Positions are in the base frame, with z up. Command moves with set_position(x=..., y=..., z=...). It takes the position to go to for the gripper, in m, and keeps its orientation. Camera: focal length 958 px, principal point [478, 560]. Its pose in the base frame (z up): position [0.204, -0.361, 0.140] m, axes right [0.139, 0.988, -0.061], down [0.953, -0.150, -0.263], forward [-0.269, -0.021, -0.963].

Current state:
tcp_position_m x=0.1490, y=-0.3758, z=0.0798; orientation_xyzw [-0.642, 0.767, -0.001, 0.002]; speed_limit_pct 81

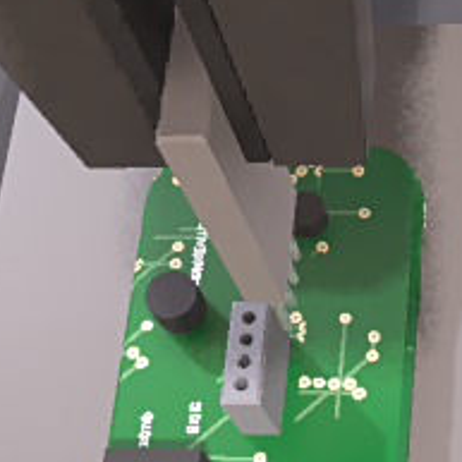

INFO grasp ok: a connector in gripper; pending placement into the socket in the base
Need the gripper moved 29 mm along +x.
set_position(x=0.1780, y=-0.3758, z=0.0798)
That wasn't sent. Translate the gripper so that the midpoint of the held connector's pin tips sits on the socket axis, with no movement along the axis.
set_position(x=0.1500, y=-0.3829, z=0.0798)
